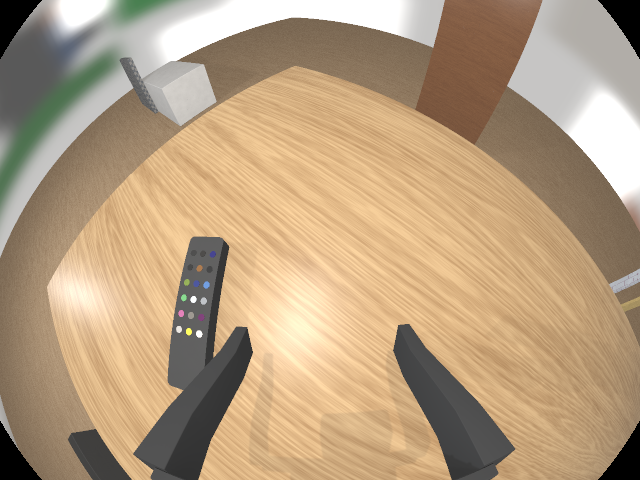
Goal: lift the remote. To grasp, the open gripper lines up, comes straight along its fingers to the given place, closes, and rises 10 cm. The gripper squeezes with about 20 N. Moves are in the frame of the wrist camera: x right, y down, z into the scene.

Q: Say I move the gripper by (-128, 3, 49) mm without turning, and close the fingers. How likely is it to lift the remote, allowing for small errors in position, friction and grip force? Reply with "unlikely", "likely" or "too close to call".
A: likely

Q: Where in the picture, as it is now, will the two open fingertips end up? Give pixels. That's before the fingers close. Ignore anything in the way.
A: (151, 306) and (230, 316)
